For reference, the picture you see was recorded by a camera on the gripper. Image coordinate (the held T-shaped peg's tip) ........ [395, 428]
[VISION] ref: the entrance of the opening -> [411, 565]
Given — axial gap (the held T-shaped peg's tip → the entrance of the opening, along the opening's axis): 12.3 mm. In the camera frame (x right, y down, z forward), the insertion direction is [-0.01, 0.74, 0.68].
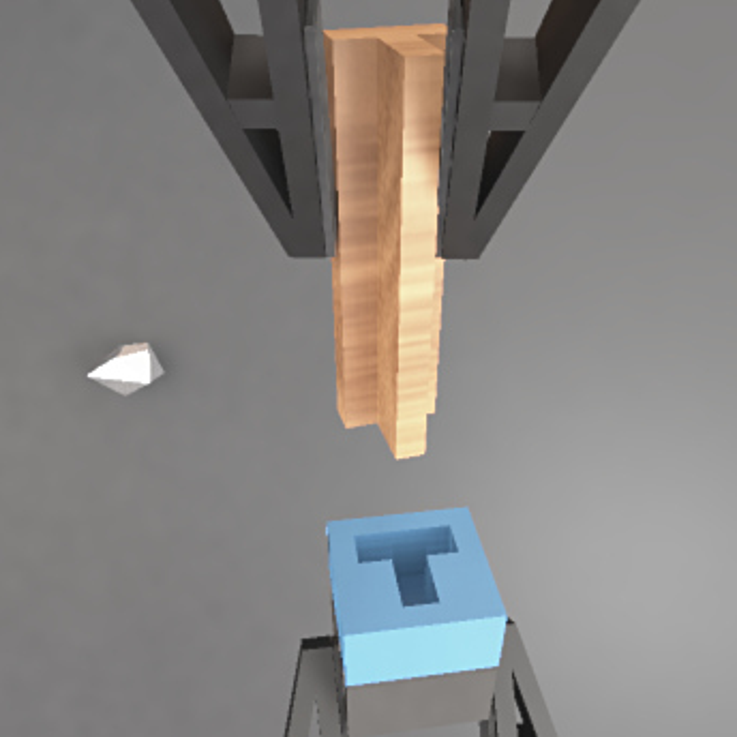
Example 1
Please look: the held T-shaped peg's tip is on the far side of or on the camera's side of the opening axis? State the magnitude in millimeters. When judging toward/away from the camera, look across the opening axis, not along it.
Far side, 15.3 mm
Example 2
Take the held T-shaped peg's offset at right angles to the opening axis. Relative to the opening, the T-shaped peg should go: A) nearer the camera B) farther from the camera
A
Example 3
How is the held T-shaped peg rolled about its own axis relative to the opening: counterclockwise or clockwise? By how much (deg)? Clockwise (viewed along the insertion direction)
Counterclockwise, 8 degrees
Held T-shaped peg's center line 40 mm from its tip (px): [401, 127]
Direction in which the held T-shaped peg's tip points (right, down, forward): [-0.01, 0.73, 0.68]
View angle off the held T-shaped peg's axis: 54 degrees
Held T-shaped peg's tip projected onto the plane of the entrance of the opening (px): [393, 493]
